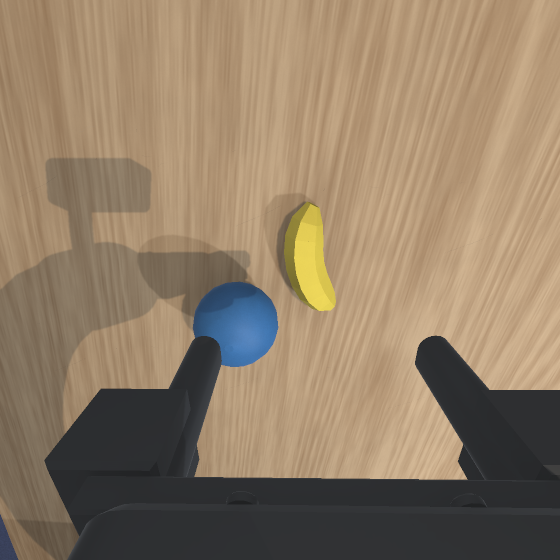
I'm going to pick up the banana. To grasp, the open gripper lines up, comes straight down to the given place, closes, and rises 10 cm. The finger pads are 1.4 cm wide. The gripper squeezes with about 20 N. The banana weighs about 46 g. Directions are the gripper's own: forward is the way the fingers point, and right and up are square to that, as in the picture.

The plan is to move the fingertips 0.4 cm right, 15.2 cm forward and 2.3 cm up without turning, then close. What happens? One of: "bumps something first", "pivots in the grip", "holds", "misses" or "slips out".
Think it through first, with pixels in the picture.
Open fingertips: (263, 206) and (345, 205)
Their height above the table: 1.4 cm
Way in: clear.
The fingers overlap it by 0.5 cm from their tips.
They meet a corner or a slope.
That's too steep for friction to hold.
Answer: slips out

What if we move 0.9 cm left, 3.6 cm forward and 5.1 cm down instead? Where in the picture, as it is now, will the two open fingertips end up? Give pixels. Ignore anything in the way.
(227, 391) and (351, 391)

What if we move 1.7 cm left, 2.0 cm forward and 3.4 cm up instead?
(176, 237) and (358, 235)
